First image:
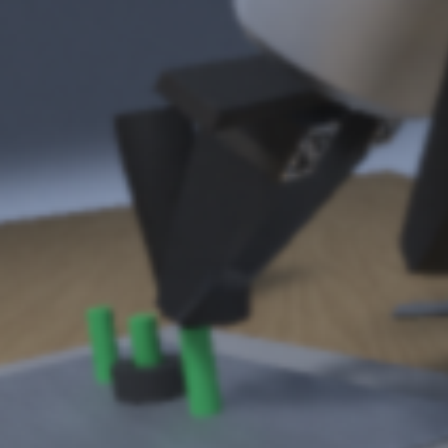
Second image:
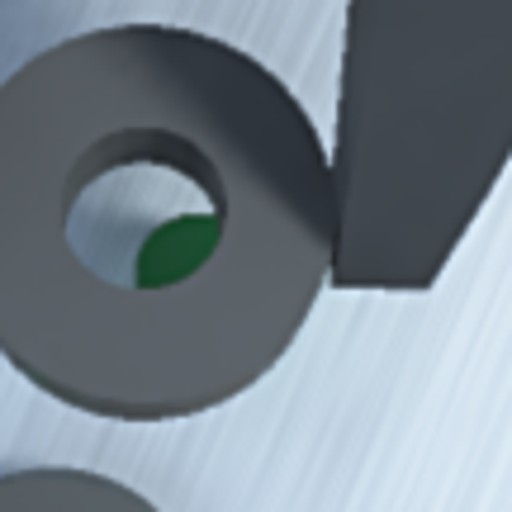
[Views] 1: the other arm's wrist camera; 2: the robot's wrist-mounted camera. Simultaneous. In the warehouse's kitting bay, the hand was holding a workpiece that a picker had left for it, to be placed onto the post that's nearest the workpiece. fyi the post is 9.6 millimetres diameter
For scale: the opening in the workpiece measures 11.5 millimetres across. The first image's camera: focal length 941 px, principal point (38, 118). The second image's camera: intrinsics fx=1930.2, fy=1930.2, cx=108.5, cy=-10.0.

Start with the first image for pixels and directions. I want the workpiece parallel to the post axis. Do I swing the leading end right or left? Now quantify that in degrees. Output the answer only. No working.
Right, 6°
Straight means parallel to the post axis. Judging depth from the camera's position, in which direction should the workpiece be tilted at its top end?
Away from the camera's position
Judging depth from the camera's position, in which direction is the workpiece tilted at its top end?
Toward the camera's position
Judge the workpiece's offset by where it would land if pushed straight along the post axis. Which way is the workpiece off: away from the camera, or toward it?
away
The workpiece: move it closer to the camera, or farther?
Closer
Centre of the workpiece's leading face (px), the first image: (206, 313)
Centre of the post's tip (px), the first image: (193, 326)
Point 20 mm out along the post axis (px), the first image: (183, 260)
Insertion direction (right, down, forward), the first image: [0.14, 0.99, -0.05]
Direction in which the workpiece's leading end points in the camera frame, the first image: [0.06, 0.99, 0.13]
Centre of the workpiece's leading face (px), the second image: (142, 239)
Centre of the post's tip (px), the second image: (197, 276)
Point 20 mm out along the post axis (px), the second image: (185, 273)
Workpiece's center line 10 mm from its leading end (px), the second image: (143, 208)
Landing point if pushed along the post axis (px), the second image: (145, 240)
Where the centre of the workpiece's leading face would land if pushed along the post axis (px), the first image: (208, 323)
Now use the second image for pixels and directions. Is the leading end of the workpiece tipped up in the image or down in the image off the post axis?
Down
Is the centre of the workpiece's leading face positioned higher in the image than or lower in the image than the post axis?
Higher
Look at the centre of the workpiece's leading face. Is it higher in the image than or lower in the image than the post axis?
Higher
